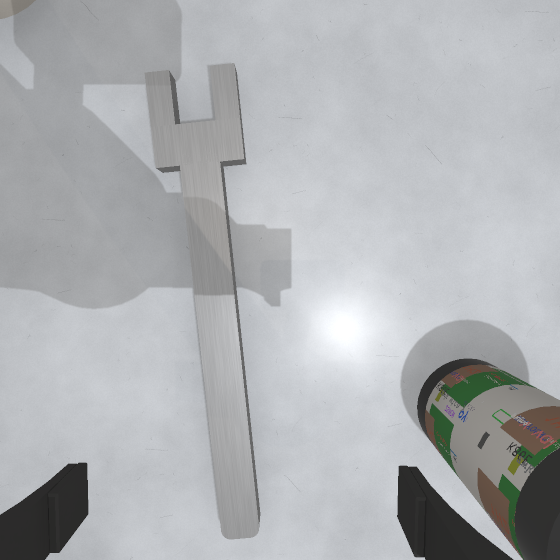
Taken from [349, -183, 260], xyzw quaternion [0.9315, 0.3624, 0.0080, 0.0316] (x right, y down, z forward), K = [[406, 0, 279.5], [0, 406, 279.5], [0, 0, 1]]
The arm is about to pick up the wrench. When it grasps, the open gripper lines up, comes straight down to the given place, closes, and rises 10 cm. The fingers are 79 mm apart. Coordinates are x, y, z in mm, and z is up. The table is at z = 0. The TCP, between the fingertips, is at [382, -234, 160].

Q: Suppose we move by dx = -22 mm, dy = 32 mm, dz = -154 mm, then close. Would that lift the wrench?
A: No.

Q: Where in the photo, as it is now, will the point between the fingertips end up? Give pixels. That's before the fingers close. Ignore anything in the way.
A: [275, 289]

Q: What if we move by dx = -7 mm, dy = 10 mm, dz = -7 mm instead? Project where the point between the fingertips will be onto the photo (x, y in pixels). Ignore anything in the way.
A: [250, 433]

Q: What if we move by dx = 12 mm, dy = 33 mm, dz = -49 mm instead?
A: [338, 370]
